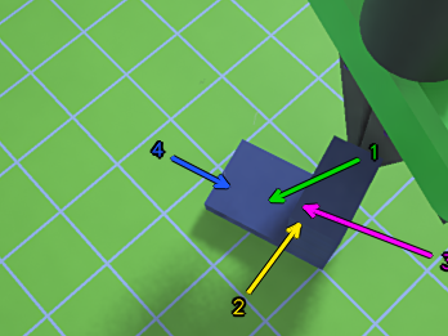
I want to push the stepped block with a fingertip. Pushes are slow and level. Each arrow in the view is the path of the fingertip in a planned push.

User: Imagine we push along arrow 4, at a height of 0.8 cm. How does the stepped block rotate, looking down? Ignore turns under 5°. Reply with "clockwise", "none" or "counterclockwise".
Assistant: none
